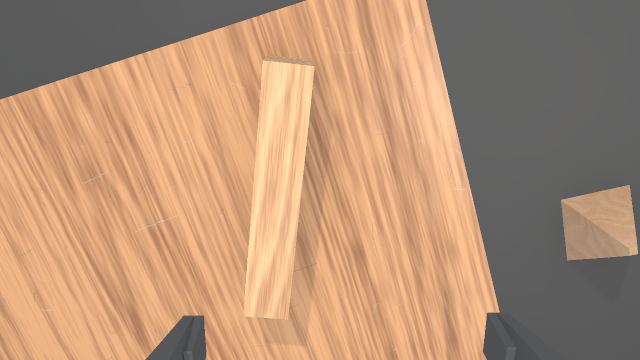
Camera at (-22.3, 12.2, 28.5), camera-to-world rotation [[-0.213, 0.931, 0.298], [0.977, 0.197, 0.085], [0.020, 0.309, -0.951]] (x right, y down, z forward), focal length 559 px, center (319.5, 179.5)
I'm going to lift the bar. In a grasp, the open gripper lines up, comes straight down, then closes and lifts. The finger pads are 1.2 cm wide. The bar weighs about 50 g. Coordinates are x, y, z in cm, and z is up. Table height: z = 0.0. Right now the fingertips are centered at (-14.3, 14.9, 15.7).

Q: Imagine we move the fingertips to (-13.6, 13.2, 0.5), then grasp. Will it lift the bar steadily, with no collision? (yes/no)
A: yes

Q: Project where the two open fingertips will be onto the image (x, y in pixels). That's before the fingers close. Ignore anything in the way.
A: (222, 173) and (363, 172)
